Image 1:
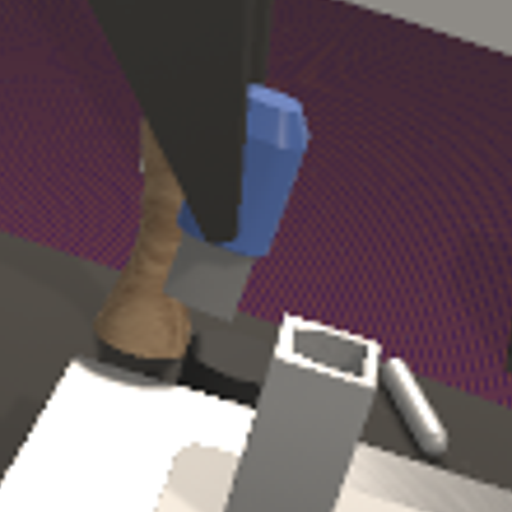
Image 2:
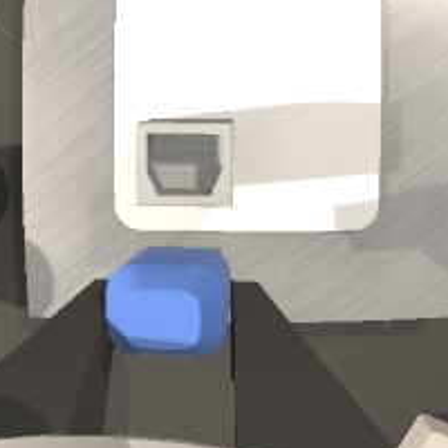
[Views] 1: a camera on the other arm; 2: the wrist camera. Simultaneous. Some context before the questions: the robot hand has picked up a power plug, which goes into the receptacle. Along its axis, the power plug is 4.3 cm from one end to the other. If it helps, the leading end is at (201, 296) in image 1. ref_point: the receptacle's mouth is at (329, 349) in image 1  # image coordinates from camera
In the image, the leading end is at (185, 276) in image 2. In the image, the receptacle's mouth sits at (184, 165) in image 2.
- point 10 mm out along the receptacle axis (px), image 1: (343, 305)
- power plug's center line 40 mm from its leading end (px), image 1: (266, 111)
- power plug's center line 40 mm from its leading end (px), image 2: (163, 315)
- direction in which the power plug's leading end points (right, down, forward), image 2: [-0.01, 0.01, 1.00]
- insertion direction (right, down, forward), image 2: [-0.05, -0.05, 1.00]
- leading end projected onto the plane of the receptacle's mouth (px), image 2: (186, 273)
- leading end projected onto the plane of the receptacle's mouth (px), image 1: (197, 309)

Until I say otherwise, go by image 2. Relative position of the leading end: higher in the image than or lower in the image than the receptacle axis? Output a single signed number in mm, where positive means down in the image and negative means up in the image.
28

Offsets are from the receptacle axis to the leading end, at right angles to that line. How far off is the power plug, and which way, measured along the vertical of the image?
28 mm toward the bottom

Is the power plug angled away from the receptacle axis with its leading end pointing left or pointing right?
right

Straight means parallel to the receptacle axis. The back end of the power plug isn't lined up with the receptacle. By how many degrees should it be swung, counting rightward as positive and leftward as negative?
+2°

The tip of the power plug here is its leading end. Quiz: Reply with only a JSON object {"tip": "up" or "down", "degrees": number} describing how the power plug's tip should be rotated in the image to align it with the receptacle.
{"tip": "up", "degrees": 4}

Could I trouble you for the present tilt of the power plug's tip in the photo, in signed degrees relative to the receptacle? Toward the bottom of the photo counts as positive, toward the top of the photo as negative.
+4°
